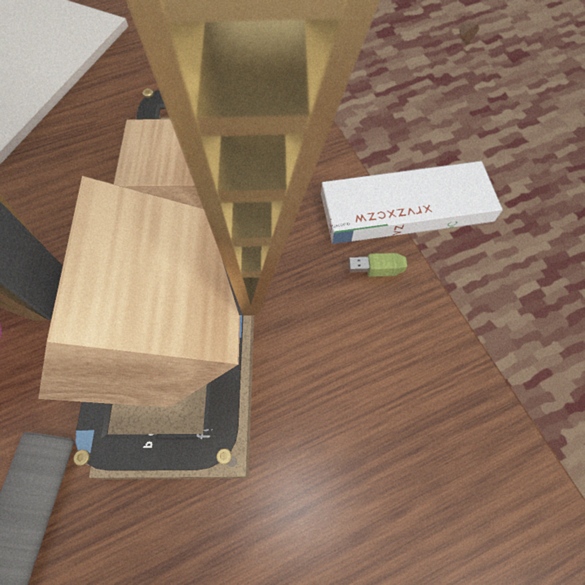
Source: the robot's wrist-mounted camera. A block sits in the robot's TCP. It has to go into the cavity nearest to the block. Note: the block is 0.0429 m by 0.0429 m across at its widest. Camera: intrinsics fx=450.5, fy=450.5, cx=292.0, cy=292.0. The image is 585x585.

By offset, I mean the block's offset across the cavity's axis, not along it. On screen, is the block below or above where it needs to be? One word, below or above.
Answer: above
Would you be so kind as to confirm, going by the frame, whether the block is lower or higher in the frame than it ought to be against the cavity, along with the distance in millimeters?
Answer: Higher, 2 mm
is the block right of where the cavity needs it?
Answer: no
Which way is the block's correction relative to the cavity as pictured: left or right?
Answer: Right
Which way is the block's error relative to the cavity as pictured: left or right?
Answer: Left
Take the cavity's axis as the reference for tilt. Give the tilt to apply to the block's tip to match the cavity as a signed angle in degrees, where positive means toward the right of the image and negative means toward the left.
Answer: +29°
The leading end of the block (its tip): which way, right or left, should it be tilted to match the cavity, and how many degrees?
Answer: Right, 29°
